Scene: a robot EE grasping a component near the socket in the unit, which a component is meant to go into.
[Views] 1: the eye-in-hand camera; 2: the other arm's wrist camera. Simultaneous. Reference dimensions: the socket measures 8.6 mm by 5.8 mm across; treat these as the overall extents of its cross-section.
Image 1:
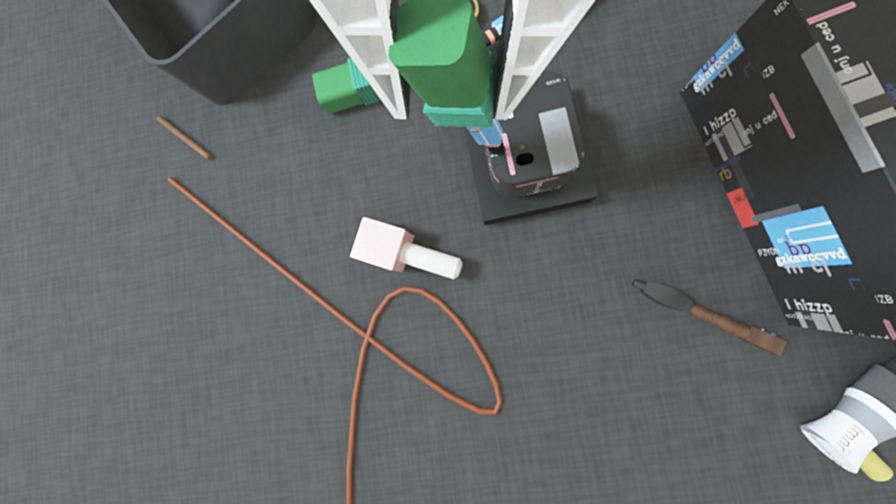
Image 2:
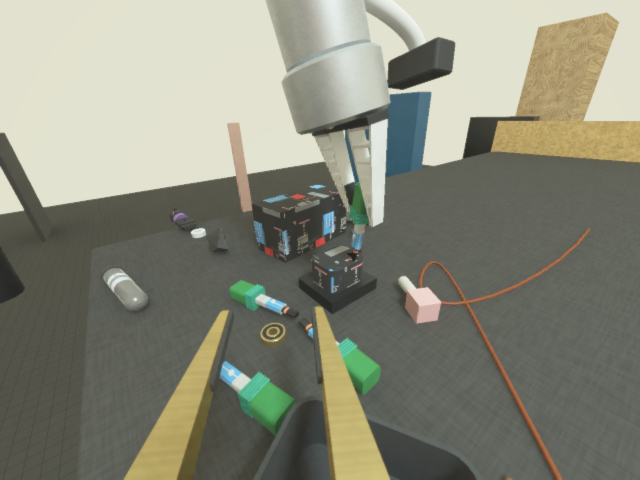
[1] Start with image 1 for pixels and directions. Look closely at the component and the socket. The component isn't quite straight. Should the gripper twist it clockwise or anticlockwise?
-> anticlockwise

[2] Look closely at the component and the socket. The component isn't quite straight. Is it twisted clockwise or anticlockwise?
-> clockwise

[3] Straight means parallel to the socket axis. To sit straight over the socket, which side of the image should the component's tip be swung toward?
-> Left

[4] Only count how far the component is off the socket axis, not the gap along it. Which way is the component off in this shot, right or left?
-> It's off to the left.

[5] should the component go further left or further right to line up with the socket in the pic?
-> further right

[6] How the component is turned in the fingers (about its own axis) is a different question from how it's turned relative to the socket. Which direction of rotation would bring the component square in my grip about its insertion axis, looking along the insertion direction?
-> Counterclockwise

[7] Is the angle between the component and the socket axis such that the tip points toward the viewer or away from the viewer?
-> away

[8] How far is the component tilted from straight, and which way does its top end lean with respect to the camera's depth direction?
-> 2 degrees, top end toward the camera

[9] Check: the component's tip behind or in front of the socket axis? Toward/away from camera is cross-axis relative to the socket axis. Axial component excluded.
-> behind

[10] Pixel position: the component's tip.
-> (497, 150)

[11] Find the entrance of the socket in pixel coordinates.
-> (524, 159)

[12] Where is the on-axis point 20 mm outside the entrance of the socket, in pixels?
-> (528, 141)

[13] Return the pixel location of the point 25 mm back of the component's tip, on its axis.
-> (485, 128)

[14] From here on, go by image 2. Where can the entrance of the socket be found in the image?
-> (350, 254)

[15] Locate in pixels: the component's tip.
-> (353, 259)

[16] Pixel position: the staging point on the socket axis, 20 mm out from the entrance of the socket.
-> (350, 238)

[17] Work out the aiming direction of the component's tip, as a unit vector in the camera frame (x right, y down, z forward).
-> [-0.07, 0.81, 0.58]

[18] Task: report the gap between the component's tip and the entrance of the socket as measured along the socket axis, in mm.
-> 1

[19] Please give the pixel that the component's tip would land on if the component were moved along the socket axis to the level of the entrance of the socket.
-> (353, 260)

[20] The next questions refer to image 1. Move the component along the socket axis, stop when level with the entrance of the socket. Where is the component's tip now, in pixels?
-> (497, 151)
